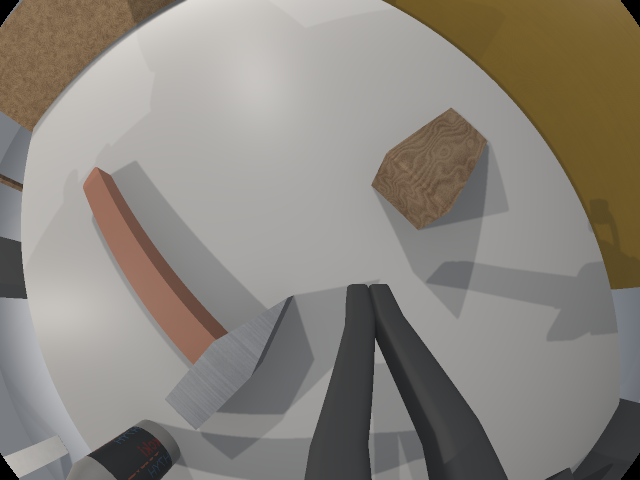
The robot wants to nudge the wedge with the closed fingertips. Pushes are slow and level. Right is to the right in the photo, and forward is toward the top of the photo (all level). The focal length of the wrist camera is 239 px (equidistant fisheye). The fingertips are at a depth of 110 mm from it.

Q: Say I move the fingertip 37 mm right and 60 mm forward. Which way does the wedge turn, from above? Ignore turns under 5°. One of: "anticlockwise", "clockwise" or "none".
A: none
